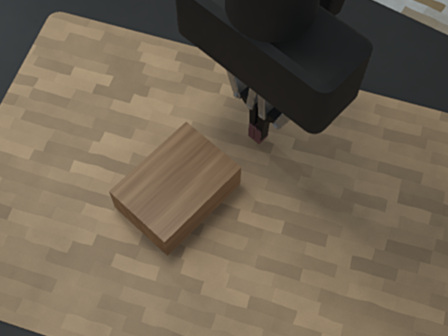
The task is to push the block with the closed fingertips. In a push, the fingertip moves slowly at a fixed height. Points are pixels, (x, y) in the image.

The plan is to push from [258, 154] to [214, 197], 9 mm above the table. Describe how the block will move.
It slides, and turns clockwise by about 15° (seen from above).
